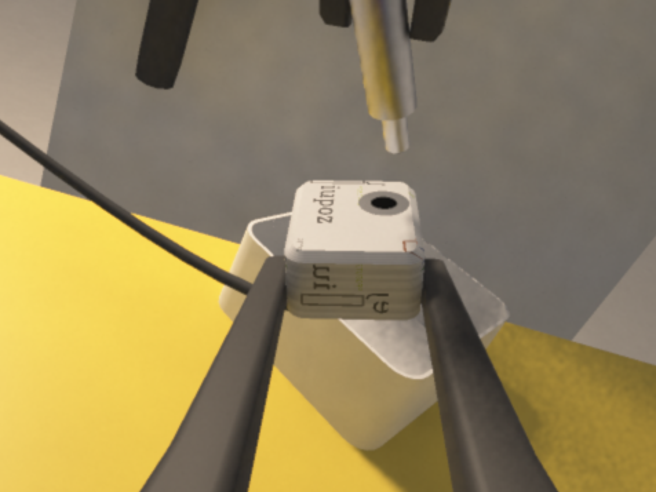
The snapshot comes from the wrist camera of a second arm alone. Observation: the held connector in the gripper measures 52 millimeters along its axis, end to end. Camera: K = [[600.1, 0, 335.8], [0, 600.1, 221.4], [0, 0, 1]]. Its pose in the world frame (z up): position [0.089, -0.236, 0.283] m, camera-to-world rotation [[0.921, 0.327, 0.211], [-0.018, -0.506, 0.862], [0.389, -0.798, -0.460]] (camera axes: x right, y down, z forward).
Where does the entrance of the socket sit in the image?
(383, 203)
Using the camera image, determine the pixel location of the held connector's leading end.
(398, 148)
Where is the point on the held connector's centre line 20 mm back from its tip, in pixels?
(387, 68)
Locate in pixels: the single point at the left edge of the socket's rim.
(370, 202)
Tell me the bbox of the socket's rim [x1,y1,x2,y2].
[370, 196, 397, 209]
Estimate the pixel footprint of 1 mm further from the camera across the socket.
2.1
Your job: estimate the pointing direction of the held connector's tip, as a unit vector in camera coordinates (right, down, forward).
[0.18, 0.72, 0.67]
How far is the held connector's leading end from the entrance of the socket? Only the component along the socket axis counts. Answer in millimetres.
11.9 mm
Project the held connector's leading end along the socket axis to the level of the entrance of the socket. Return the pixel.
(395, 195)
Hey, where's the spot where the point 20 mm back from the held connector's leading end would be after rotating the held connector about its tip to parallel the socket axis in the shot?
(402, 58)
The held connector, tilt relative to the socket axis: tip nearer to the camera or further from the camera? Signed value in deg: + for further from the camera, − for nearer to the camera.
13
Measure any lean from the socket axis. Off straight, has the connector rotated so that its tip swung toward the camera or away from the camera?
Away from the camera
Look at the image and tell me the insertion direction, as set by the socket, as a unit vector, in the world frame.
[0.39, 0.00, -0.92]
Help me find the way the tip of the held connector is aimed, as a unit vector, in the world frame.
[0.54, 0.21, -0.82]
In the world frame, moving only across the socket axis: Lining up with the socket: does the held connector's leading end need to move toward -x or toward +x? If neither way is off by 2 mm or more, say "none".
-x
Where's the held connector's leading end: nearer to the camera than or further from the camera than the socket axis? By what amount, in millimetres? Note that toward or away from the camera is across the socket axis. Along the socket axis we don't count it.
3.7 mm further
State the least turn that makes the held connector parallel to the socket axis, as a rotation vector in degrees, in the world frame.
[-11, 10, -5]
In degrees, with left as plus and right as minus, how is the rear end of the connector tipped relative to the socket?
+9°
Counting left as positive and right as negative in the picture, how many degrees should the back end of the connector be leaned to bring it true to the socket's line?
-9°
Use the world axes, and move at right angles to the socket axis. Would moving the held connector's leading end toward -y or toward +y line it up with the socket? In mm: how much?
3.4 mm -y
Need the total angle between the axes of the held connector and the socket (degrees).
16
